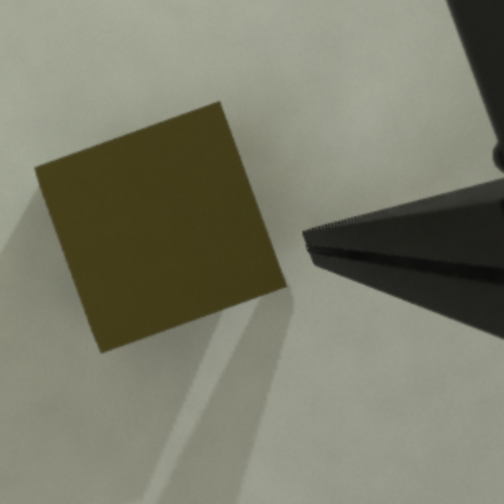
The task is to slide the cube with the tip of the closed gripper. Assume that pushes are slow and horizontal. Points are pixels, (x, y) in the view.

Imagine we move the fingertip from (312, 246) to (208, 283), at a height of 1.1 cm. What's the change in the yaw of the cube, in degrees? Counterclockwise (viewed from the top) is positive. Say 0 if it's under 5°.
-17
